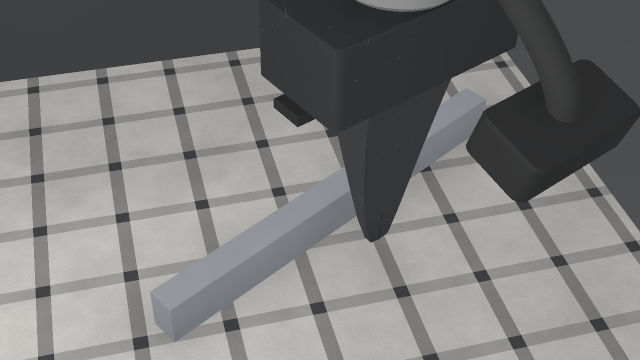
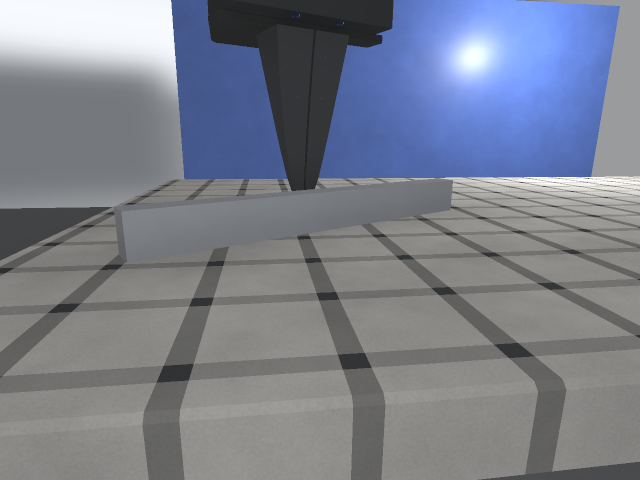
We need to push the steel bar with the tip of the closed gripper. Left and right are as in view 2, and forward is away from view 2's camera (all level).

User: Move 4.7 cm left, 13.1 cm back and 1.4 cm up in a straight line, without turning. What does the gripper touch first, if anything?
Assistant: The steel bar
